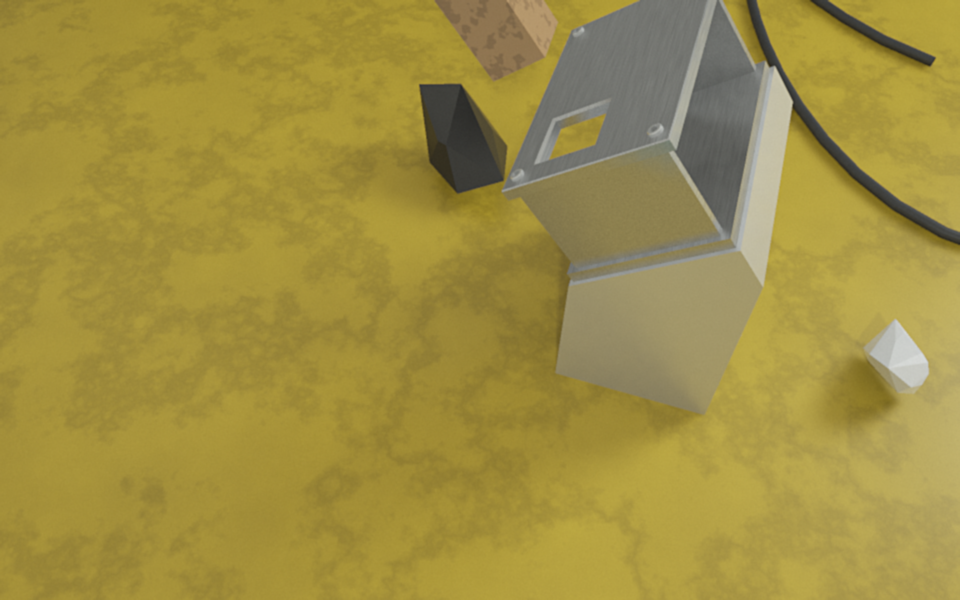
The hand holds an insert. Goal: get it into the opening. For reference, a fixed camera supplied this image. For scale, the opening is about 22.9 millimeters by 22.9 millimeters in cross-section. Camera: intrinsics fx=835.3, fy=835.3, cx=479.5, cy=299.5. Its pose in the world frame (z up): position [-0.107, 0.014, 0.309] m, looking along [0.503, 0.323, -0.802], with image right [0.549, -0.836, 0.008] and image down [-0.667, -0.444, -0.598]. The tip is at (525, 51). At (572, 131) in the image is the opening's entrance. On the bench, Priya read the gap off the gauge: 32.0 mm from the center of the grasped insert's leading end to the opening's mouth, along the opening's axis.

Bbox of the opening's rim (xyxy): [536, 99, 609, 162]
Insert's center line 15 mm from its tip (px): (499, 14)
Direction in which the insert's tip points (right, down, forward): [0.57, 0.63, 0.53]
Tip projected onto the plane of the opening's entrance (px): (576, 125)
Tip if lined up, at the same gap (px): (521, 57)
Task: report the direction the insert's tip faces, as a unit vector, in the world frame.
[0.16, -0.59, -0.79]
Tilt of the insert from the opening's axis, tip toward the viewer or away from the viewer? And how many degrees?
0.0 deg
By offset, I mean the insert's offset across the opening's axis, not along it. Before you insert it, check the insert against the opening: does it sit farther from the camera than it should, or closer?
Farther
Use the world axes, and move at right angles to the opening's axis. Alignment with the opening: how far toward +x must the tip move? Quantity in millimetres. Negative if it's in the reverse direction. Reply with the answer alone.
-2.7
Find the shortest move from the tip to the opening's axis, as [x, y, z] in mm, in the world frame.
[-2.7, -0.2, -0.4]
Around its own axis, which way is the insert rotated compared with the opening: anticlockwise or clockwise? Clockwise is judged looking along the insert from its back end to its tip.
Anticlockwise
